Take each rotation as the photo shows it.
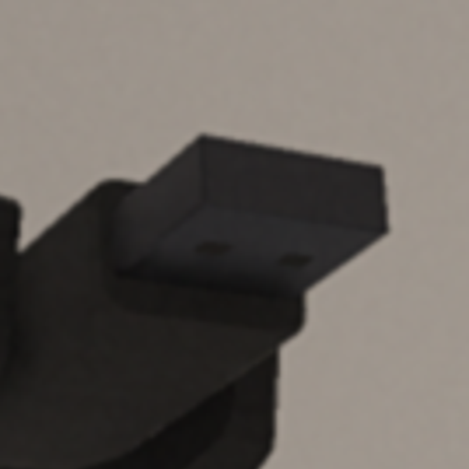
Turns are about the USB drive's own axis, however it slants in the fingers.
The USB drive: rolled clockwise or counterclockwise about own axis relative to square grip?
Counterclockwise
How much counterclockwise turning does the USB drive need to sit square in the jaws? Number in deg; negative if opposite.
-8
